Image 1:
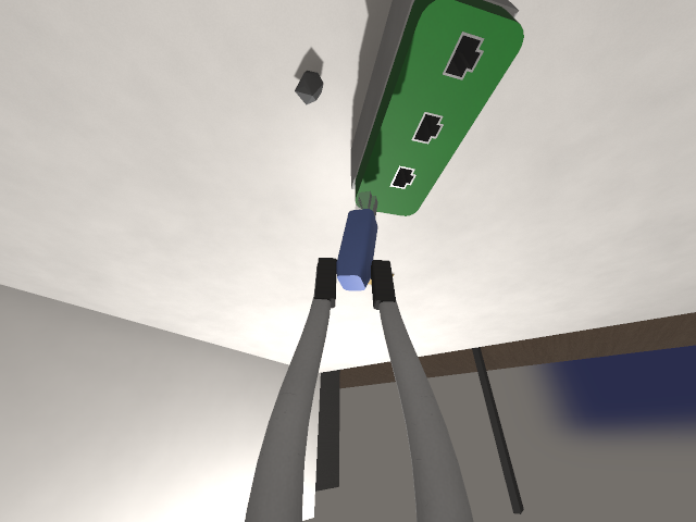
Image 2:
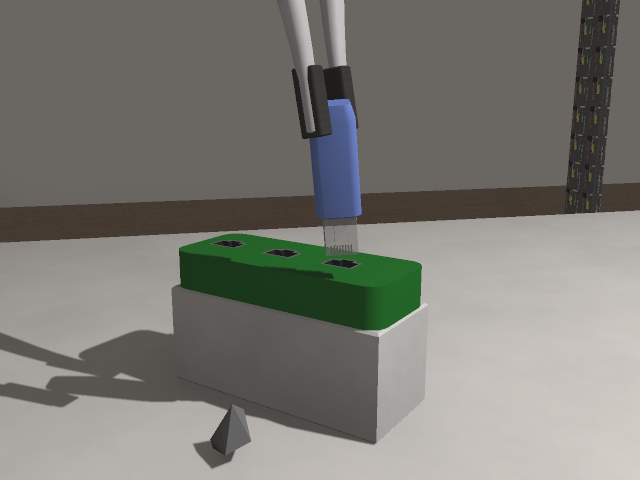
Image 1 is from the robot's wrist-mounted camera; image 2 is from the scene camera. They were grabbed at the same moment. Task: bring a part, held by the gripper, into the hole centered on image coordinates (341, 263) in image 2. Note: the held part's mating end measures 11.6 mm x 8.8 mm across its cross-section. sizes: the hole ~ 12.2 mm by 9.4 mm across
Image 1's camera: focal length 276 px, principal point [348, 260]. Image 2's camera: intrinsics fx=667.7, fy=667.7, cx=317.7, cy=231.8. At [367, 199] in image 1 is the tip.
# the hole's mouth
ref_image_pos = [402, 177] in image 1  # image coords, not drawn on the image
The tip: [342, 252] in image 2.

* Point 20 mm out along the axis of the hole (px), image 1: [406, 204]
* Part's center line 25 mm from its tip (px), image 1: [360, 234]
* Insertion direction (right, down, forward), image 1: [-0.01, -0.83, 0.55]
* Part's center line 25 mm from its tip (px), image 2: [337, 185]
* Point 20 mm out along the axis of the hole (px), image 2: [341, 213]
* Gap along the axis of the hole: 9.9 mm
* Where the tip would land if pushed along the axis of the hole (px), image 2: [341, 278]
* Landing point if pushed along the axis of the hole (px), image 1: [366, 187]
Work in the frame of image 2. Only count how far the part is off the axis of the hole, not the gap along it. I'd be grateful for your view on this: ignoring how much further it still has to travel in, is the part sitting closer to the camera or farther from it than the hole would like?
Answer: closer
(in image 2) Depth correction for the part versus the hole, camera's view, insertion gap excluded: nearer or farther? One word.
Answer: farther
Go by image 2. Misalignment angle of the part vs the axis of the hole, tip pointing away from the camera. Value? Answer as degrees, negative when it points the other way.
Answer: 9.0
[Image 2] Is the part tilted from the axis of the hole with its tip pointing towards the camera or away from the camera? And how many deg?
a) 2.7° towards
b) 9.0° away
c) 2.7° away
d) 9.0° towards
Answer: b
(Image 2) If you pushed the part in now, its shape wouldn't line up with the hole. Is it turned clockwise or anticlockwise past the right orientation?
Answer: It's turned anticlockwise past it.
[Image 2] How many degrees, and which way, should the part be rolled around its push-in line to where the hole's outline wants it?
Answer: 30.6° clockwise.
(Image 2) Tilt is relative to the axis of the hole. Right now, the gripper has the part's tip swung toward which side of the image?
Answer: Right
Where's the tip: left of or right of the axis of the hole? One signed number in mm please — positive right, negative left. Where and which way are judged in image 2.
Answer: 0.4
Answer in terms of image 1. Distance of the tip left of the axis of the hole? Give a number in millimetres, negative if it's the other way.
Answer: 20.0
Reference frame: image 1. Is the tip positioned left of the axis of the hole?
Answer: Yes
